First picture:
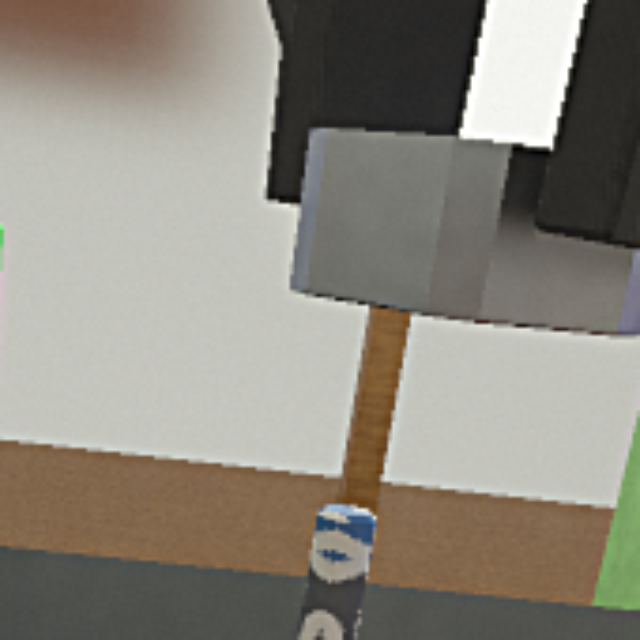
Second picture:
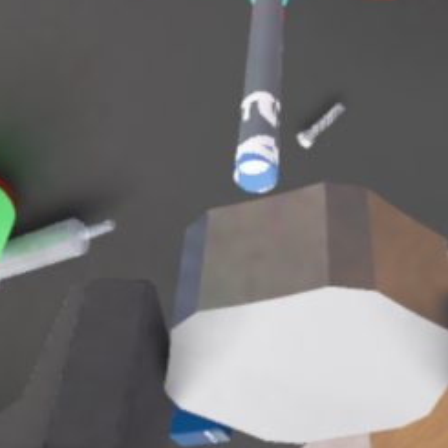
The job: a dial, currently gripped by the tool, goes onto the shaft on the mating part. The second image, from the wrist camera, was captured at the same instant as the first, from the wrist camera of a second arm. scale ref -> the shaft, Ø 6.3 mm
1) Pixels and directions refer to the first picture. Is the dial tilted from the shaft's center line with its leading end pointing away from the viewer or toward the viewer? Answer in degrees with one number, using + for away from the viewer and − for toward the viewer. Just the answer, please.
1
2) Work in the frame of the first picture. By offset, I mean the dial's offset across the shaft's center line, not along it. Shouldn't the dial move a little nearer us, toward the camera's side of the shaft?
No
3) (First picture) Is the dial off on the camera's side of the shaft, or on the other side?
the camera's side
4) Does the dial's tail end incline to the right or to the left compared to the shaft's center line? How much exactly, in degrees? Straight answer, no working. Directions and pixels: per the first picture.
left, 1 degree
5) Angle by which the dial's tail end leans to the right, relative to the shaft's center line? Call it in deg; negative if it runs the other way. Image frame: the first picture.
-1
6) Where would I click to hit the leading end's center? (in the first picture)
(463, 309)
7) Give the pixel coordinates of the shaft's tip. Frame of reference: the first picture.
(348, 510)
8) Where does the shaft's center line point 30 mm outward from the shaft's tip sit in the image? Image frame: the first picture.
(399, 212)
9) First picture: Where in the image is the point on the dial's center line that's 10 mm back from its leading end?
(483, 199)
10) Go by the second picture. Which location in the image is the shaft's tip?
(255, 179)
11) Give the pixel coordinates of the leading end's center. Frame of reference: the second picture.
(311, 280)
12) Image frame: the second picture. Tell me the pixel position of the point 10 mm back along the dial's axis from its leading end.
(312, 348)
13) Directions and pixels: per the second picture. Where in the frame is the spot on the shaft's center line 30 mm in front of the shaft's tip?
(243, 350)
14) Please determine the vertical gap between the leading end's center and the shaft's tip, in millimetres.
21.9 mm
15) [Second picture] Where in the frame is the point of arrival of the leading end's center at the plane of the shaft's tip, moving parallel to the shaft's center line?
(310, 161)
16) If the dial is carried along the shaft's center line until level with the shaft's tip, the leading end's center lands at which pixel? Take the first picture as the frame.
(420, 530)
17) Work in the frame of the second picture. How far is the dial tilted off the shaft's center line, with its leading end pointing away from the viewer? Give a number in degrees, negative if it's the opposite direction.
-1
